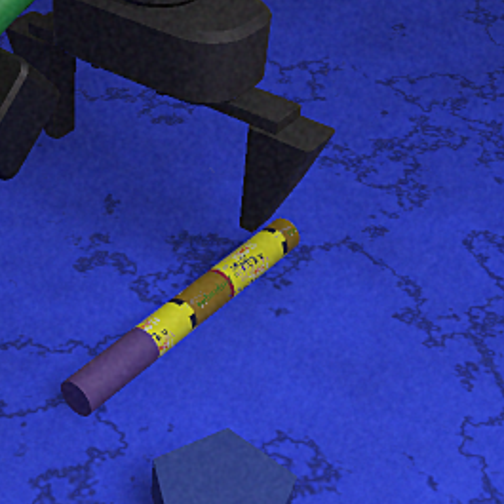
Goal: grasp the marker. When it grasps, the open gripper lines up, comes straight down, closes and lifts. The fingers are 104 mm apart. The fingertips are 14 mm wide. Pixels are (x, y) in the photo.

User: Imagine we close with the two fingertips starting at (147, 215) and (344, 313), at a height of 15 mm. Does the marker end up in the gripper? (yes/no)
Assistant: no
